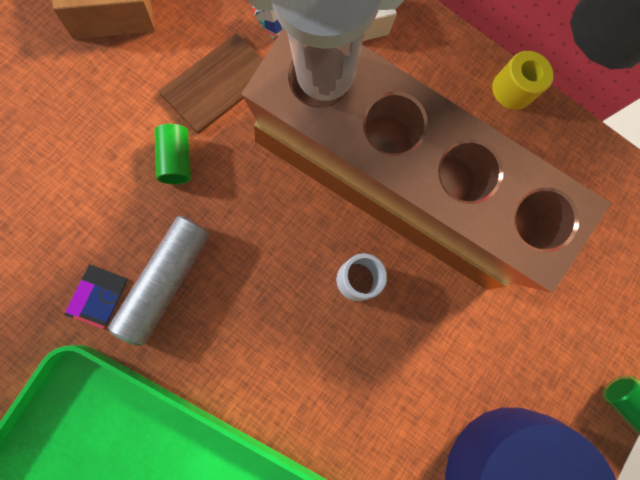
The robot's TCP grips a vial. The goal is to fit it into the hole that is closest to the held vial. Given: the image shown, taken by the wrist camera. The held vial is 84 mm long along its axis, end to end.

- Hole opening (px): (320, 75)
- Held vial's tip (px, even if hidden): (325, 71)
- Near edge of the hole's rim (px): (320, 105)
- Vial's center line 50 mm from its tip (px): (325, 26)
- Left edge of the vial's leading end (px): (299, 71)
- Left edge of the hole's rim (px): (290, 76)
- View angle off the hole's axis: 21°
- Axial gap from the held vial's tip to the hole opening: 5 mm
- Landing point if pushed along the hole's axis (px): (325, 75)
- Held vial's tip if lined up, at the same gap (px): (320, 71)
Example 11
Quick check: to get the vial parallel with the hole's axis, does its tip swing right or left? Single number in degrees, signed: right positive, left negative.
0
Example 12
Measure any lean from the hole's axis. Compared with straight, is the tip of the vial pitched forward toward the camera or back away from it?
The tip is pitched back away from the camera.
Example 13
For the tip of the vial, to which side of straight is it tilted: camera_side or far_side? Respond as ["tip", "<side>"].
["tip", "far_side"]
